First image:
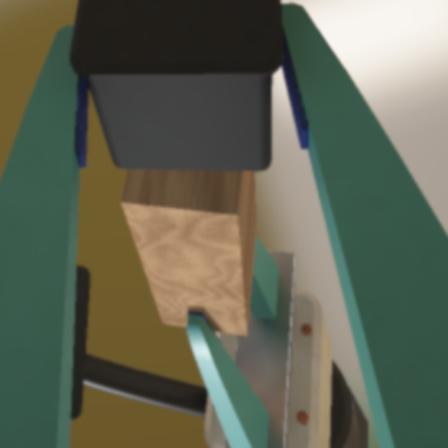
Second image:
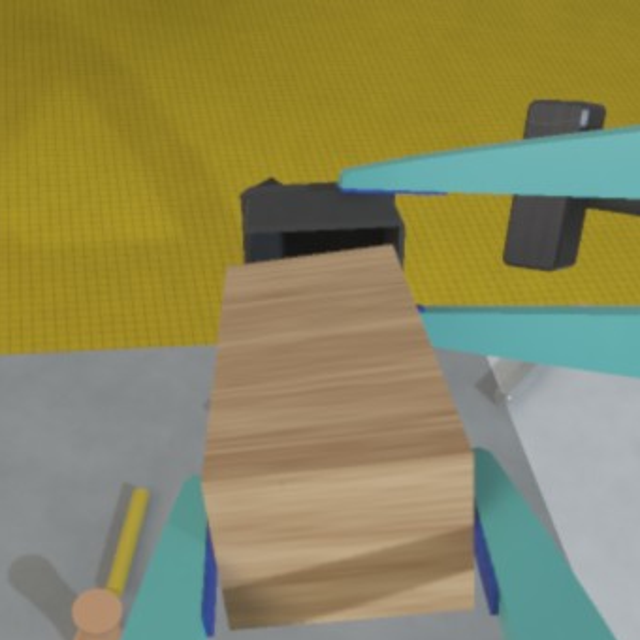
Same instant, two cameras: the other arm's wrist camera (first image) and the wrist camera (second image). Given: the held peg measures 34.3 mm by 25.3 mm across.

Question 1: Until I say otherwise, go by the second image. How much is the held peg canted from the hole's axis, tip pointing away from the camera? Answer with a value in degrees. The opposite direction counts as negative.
0
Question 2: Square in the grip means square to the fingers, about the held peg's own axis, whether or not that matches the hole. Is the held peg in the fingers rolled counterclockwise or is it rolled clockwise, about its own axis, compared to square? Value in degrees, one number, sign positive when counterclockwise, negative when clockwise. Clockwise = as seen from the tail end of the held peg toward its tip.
0
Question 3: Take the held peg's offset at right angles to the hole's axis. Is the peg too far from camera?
No
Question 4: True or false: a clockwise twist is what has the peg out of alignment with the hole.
False
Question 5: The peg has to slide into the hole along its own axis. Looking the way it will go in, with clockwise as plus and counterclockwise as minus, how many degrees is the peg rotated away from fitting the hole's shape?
-5°
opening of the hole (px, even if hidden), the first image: x=193, y=83
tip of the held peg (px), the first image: x=188, y=139
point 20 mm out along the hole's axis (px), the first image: x=200, y=134
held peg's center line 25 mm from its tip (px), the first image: x=196, y=188
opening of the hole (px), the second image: x=324, y=283
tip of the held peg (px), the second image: x=314, y=313
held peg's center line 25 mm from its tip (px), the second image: x=320, y=362
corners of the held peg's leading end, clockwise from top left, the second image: x=226, y=266, x=392, y=244, x=398, y=357, x=243, y=376
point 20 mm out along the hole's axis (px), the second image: x=329, y=313
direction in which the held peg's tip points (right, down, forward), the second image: [0.04, -0.53, 0.85]
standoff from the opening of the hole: 0.0284 m
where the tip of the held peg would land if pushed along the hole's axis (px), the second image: x=309, y=270
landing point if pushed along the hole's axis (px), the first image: x=177, y=68
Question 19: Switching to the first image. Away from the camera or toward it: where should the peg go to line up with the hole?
Toward it
